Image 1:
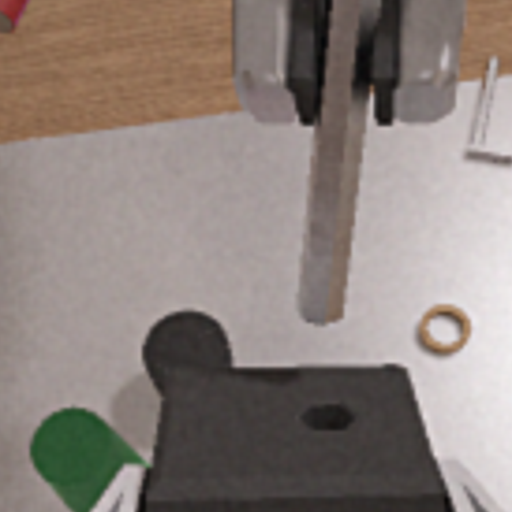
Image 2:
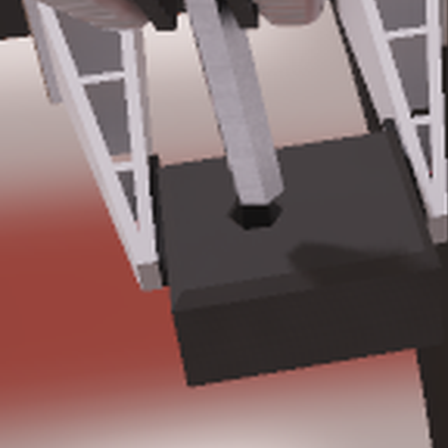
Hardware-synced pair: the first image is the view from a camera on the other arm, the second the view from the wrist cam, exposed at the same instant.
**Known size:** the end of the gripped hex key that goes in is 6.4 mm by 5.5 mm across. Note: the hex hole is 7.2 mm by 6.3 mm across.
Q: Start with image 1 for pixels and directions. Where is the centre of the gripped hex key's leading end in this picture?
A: (319, 316)
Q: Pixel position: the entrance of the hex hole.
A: (327, 415)
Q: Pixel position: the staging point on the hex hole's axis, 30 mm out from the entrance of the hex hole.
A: (330, 193)
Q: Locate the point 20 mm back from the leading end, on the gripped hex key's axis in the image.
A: (334, 170)
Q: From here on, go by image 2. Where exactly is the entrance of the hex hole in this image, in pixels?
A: (256, 210)
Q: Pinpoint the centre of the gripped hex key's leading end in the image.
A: (259, 191)
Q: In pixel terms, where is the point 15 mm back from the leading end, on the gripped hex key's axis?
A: (235, 94)
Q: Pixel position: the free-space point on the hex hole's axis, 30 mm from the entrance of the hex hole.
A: (229, 18)
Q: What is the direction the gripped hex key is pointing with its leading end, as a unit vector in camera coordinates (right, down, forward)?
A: [0.14, 0.74, 0.66]
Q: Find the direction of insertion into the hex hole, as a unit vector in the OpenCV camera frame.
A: [0.06, 0.75, 0.66]
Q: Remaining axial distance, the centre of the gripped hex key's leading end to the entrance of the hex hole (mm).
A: 10.1 mm
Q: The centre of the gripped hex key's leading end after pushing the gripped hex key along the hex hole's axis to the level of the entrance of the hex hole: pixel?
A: (268, 251)
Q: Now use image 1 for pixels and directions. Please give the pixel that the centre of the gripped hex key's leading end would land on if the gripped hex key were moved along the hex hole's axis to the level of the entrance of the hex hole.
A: (318, 382)
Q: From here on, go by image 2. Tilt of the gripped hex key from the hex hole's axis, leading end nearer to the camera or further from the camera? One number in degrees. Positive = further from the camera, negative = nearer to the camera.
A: 0
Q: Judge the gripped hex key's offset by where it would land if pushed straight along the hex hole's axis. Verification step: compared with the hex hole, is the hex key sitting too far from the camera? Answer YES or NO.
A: NO
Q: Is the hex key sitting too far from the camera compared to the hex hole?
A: No
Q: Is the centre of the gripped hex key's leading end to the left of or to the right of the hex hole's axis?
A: Right
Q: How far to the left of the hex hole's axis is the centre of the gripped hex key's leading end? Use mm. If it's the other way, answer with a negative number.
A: -0.8
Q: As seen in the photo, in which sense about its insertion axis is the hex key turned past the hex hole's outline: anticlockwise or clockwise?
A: clockwise
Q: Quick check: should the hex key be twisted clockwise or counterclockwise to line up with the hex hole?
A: counterclockwise
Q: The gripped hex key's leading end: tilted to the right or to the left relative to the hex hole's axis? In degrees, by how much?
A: 5 deg right
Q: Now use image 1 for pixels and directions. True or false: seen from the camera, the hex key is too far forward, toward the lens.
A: False
